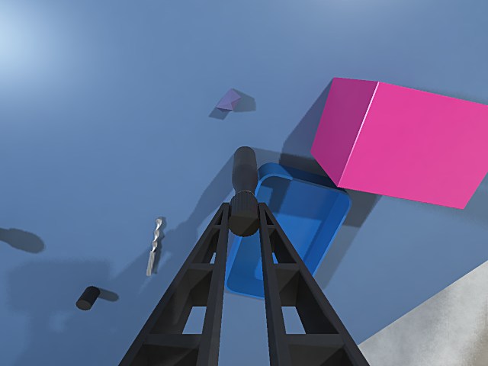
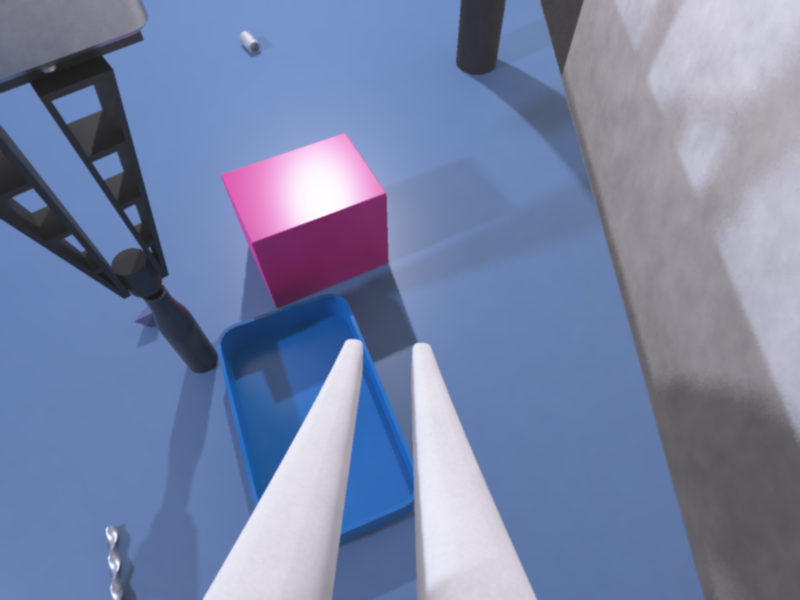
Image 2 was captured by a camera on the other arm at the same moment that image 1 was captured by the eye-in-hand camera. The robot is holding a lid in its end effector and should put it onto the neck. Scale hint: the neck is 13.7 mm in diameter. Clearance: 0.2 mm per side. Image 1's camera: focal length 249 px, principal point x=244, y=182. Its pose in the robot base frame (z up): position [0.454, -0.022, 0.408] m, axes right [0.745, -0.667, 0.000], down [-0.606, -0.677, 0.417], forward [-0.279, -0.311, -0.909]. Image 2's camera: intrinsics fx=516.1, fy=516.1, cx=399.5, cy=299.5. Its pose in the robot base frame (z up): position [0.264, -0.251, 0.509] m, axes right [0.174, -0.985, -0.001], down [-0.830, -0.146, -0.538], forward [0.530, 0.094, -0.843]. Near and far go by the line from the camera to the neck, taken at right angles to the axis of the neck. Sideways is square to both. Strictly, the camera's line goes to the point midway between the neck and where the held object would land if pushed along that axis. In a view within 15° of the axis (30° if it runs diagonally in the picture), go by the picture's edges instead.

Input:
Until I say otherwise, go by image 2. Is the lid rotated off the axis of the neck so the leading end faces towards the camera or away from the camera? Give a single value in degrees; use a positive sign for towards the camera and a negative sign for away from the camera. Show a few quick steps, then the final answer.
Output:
Leading end at x=145, y=284
20 mm back along its center line: x=130, y=263
If it were straight, that would be at x=130, y=263
The difference has a component of 0.0 px towards the camera
At about 1.42 px/mm, that's 0.0 / 1.42 = 0.0 mm
Its rear end leans asin(0.0 / 20) = 0° that way
=> 0
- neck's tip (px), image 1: x=245, y=199
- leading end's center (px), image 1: x=244, y=204
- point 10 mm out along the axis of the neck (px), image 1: x=245, y=207
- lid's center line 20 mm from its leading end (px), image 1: x=244, y=222
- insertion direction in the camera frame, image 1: [0.00, -0.42, 0.91]
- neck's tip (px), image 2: x=153, y=291
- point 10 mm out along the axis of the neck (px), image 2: x=146, y=282
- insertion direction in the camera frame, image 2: [0.00, 0.54, 0.84]
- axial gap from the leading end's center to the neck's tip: 7.9 mm
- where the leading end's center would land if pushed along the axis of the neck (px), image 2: x=151, y=292
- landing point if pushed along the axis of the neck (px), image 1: x=244, y=198

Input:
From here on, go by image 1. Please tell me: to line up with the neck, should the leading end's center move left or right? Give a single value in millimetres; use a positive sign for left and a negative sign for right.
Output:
-0.8
